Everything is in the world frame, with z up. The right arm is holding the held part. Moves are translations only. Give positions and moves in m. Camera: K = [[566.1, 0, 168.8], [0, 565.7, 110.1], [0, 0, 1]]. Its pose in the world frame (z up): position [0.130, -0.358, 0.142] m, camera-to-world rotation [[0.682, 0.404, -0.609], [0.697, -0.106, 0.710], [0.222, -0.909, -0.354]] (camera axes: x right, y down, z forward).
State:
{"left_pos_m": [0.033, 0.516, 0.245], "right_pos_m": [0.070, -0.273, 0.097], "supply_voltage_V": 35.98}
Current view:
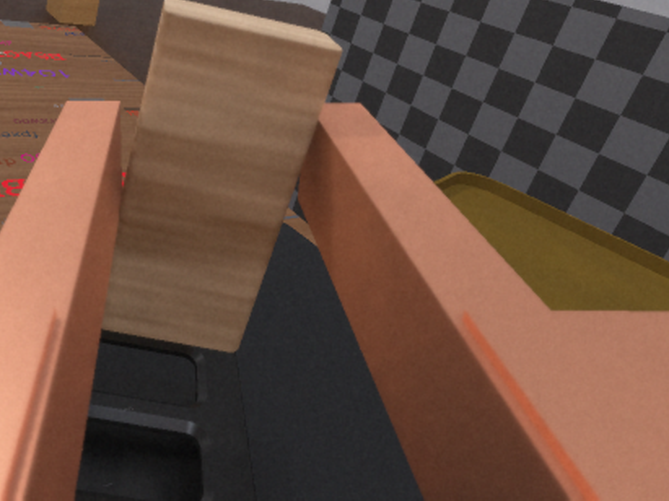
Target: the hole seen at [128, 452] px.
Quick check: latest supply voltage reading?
35.98 V
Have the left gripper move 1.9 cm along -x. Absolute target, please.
[0.014, 0.516, 0.245]
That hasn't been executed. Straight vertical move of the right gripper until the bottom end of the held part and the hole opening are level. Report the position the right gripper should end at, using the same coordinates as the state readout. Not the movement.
[0.070, -0.273, 0.069]
